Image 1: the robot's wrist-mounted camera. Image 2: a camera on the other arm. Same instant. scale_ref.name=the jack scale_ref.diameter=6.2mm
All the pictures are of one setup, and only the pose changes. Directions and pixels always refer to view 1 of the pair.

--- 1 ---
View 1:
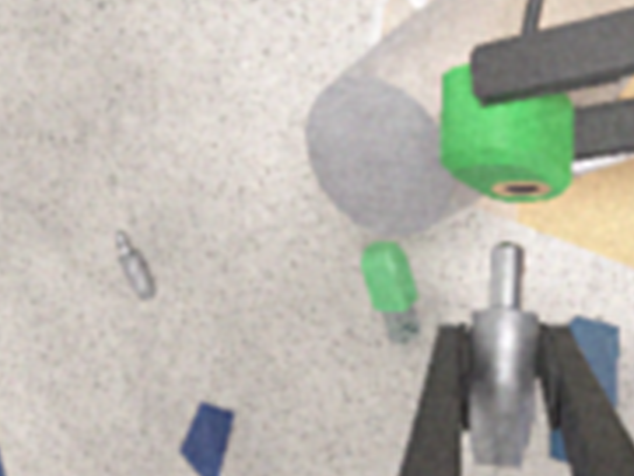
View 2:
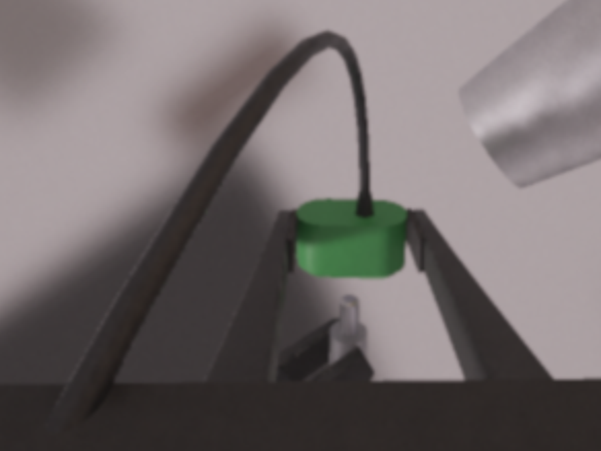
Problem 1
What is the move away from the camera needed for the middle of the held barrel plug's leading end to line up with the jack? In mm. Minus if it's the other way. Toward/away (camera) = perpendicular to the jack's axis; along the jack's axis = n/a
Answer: 3

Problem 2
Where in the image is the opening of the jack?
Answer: (521, 189)

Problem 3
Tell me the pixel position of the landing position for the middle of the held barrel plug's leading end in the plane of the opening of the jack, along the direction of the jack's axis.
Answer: (508, 183)

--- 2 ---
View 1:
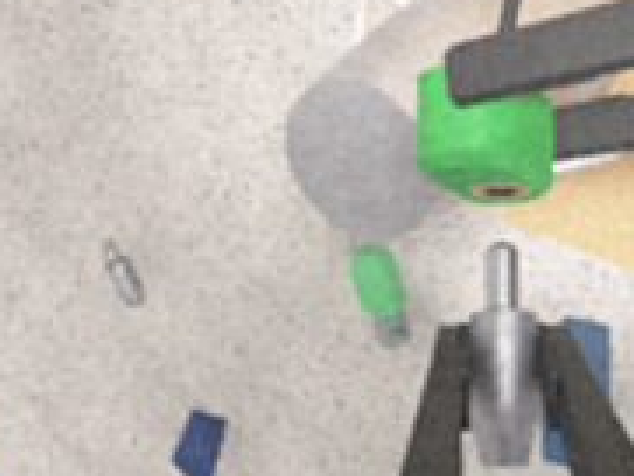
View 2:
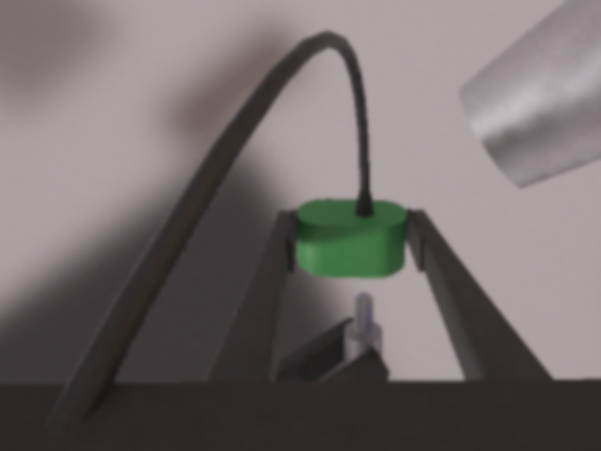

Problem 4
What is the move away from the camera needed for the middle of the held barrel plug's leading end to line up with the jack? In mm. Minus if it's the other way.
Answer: 0

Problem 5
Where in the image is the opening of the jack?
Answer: (501, 191)

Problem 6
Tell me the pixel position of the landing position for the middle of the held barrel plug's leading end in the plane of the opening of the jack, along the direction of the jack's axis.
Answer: (501, 191)

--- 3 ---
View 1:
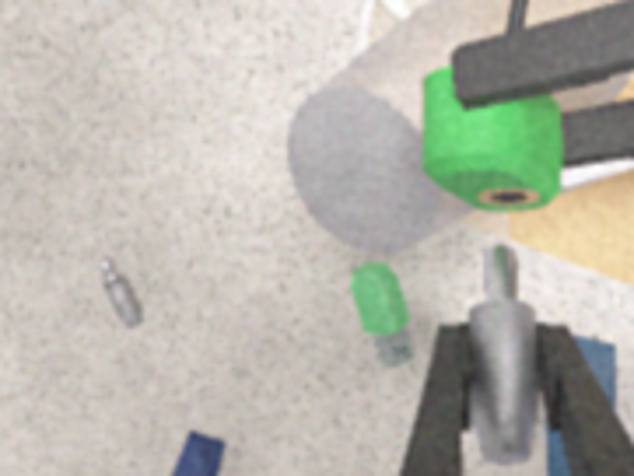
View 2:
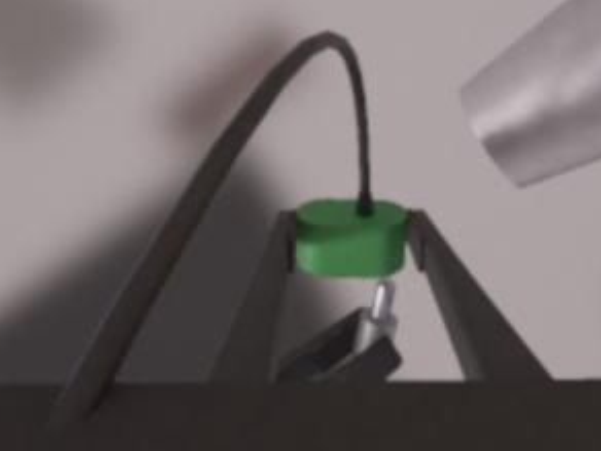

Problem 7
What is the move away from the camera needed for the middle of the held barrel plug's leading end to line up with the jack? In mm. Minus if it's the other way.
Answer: -7

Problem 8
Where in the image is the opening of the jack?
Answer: (508, 197)

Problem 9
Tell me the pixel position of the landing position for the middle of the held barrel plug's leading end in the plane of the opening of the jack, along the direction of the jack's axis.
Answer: (499, 209)
